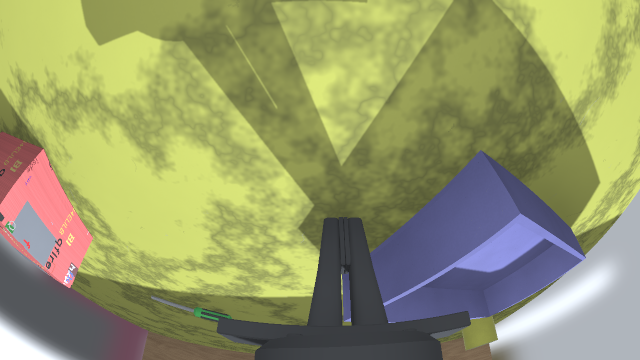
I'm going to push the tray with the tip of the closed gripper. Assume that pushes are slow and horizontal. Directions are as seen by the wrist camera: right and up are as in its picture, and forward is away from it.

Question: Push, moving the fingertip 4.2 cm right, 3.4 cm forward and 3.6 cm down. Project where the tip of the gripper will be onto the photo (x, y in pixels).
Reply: (401, 266)

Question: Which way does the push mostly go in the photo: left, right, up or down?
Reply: right

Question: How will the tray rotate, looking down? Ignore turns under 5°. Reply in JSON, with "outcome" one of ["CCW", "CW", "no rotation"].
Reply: {"outcome": "CCW"}

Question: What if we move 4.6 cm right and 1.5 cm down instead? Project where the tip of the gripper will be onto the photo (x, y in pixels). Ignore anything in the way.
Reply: (432, 249)
